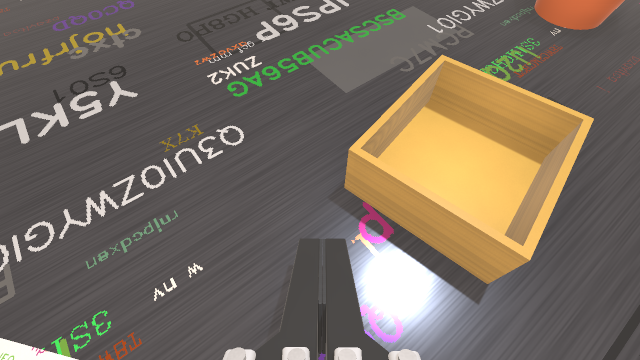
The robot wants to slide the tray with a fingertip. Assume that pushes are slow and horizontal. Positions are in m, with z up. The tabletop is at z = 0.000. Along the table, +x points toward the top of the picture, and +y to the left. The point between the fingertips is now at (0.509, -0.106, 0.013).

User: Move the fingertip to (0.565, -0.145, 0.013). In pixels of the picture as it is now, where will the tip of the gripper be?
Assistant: (391, 161)

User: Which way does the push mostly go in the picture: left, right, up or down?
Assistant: up

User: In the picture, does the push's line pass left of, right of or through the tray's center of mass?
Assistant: Left of it

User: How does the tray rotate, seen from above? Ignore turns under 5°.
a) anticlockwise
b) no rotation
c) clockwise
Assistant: c
